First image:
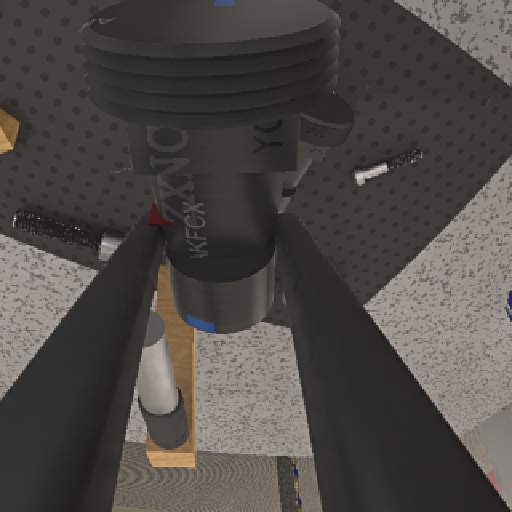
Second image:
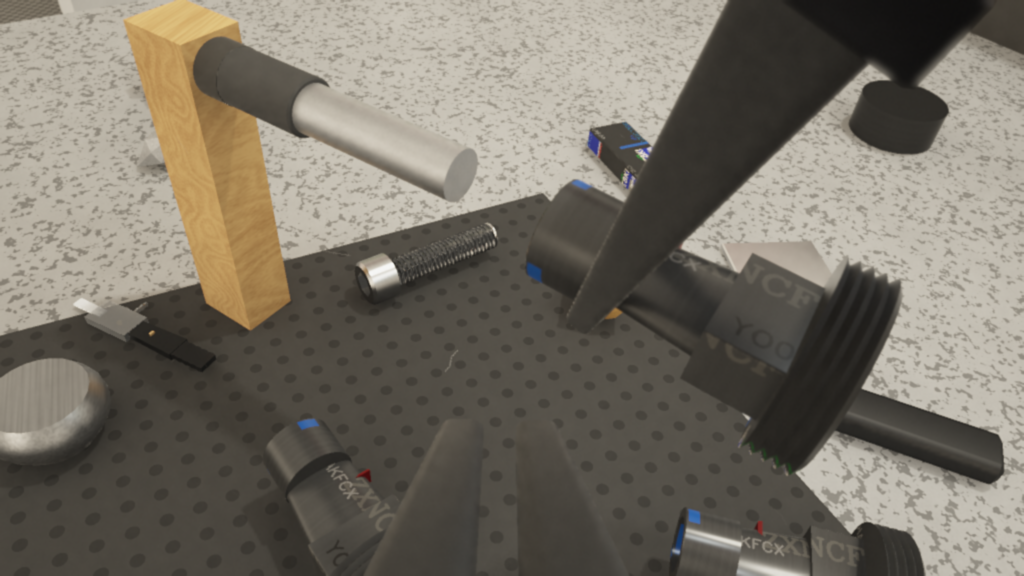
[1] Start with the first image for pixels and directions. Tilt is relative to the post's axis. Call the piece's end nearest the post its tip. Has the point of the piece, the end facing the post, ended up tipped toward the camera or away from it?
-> Toward the camera

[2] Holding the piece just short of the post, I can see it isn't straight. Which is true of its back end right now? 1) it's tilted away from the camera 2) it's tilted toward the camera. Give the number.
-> 1

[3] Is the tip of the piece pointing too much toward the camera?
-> Yes

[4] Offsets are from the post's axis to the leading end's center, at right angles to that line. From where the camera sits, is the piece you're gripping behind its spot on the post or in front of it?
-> In front

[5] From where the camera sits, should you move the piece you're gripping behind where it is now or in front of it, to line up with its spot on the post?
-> Behind

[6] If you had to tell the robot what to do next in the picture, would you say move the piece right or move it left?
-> I'd say move it left.

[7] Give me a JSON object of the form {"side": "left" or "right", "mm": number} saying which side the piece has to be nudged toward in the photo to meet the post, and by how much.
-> {"side": "left", "mm": 21.9}

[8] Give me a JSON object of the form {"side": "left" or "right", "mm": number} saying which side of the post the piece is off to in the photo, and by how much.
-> {"side": "right", "mm": 21.9}
